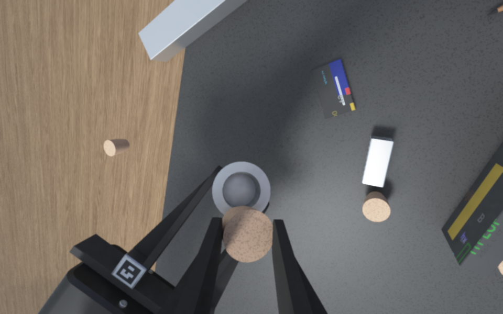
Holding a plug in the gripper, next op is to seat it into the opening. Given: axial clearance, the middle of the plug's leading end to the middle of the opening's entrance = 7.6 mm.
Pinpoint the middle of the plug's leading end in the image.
(237, 221)
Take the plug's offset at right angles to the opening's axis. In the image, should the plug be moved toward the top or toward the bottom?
Top
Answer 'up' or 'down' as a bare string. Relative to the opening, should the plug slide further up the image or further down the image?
up
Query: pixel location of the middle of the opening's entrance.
(241, 190)
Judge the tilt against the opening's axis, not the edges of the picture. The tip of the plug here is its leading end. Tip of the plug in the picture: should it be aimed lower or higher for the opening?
lower
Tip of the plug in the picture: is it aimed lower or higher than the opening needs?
higher
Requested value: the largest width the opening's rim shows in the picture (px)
39
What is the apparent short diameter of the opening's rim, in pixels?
38
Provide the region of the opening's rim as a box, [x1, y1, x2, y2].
[222, 171, 260, 210]
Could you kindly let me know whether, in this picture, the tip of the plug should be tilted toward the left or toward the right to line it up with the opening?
The tip should be tilted toward the right.
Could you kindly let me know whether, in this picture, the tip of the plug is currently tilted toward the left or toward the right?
The tip is tilted toward the left.
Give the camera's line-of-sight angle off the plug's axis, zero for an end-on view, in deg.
17
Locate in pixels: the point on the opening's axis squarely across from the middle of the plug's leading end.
(242, 190)
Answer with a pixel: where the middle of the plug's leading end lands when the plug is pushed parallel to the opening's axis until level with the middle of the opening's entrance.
(236, 220)
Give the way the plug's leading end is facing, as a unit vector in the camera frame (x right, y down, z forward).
[-0.25, 0.01, 0.97]
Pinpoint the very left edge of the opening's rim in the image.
(222, 190)
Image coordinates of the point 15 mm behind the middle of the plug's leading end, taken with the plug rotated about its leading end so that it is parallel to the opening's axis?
(238, 226)
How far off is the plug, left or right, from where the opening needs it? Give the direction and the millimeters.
3 mm left
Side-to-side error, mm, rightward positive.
-3 mm
